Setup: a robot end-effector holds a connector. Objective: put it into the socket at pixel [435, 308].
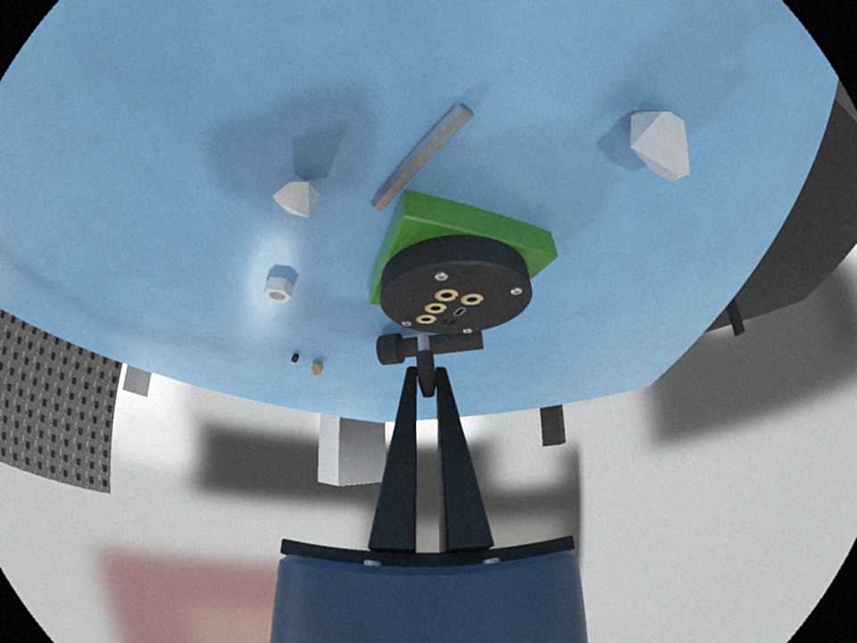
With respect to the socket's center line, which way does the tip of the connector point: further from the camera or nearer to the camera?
Further
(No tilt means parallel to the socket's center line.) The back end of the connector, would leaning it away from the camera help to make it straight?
Yes
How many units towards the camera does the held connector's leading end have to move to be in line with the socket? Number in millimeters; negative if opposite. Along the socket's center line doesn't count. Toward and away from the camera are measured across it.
-6
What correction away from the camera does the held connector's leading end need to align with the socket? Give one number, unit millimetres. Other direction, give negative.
6
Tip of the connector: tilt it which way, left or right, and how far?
4.3° to the right
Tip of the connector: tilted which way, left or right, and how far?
4.3° to the left
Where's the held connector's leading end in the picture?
x=422, y=334
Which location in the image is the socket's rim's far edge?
x=435, y=310
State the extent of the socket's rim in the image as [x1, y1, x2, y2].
[430, 305, 441, 310]
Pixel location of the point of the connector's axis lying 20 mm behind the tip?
x=426, y=370
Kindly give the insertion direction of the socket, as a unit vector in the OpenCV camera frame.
[-0.01, -0.92, 0.40]
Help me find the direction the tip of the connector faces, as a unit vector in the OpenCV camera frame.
[-0.08, -0.85, 0.52]
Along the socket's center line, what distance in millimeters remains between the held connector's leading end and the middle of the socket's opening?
18 mm
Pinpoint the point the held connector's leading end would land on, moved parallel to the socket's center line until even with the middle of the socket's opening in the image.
x=422, y=303
